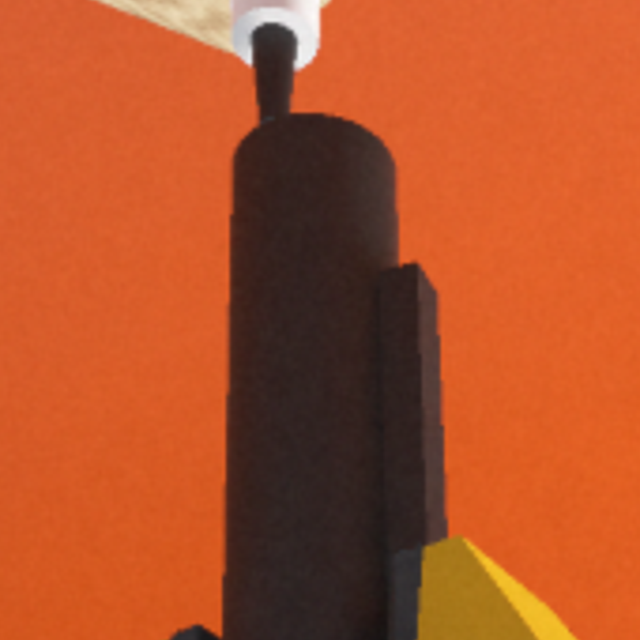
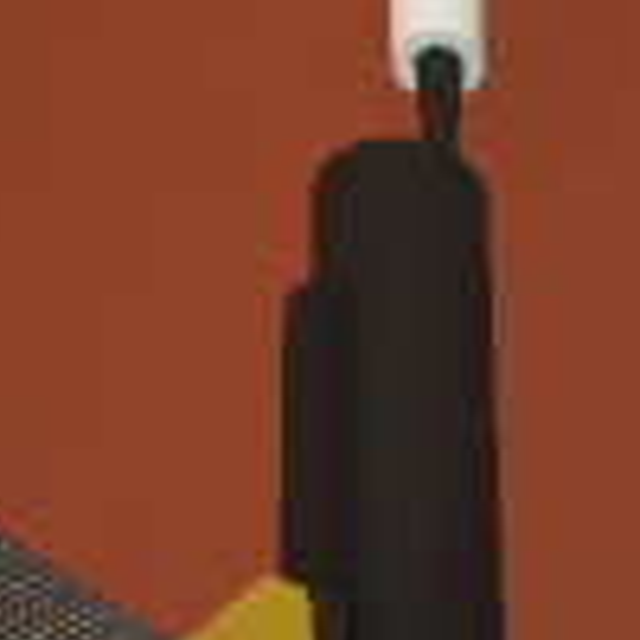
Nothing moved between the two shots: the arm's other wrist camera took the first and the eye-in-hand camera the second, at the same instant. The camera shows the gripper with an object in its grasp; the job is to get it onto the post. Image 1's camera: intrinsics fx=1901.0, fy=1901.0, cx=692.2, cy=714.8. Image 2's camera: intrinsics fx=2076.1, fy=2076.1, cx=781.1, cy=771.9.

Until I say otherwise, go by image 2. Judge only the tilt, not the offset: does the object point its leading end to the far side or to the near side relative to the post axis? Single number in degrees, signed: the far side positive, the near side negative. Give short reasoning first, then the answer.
If it were straight, the object would be seen about 47° from end-on
It's seen about 47° from end-on
Its tail end leans 47 - 47 = 0°
Answer: 0

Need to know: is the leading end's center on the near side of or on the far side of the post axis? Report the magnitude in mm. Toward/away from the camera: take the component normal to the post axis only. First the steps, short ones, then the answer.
Image 2: leading end at (400, 196), post at (440, 157)
Image 1: leading end at (314, 168), post at (273, 127)
Let g be the gap along the axis, d the offset away from image 2's camera, and s the offset to the right in image 2
s ≈ -2.5 mm
In image 2 it looks 2.3 mm out along the axis: 0.73 g + 0.69 d + 0.01 s = 2.3
In image 1 it looks 2.6 mm across the axis (right is positive): -0.95 d - 0.3 s = 2.6
Solving: g = 5.0 mm, d = -1.9 mm
Answer: Near side, 1.9 mm

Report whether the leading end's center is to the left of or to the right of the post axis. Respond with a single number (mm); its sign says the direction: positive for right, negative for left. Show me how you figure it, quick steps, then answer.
Leading end at (400, 196), post at (440, 157)
Gap along the axis ≈ 5.0 mm
Pushed straight on, it lands at (399, 133)
Its miss has a component of 40.8 px left
Scale that way ≈ 16.38 px/mm
Offset = 40.8 / 16.38 = 2.5 mm
Answer: -2.5

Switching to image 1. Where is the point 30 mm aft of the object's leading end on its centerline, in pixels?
(316, 562)

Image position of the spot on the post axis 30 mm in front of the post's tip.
(270, 505)

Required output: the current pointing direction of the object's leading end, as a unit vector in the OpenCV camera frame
[-0.09, -0.89, 0.45]

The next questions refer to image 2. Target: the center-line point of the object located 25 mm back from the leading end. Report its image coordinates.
(405, 543)

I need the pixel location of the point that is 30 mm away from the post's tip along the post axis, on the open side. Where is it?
(451, 562)

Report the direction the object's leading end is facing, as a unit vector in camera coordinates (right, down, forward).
[-0.09, -0.89, 0.45]

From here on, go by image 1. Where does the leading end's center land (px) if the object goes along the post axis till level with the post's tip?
(314, 110)
